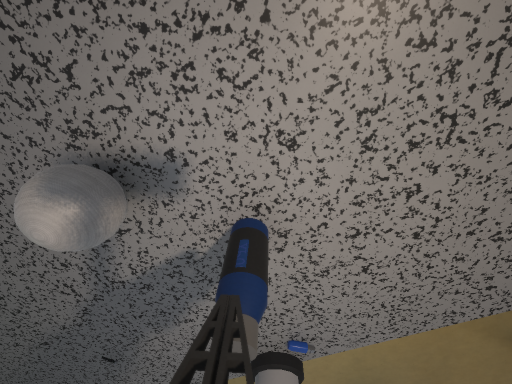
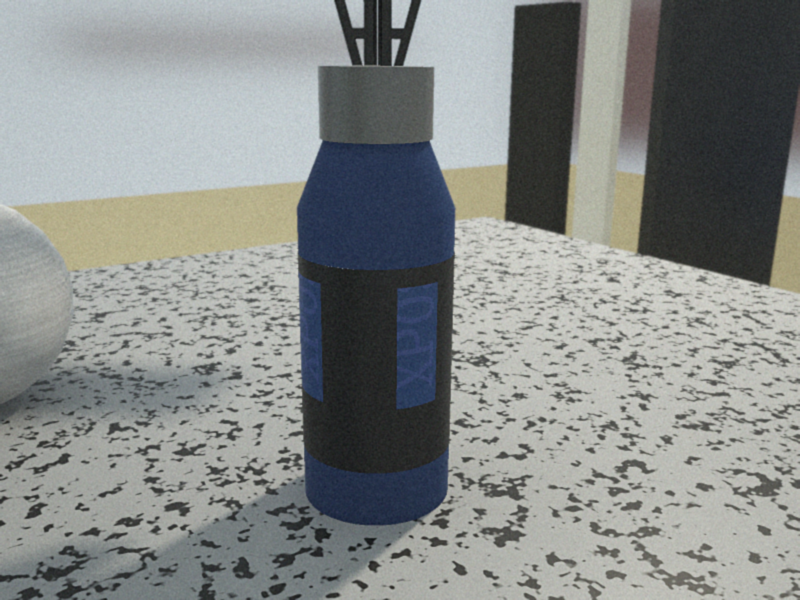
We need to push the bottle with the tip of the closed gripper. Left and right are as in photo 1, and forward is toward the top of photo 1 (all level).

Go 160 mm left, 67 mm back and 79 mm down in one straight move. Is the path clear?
Yes.
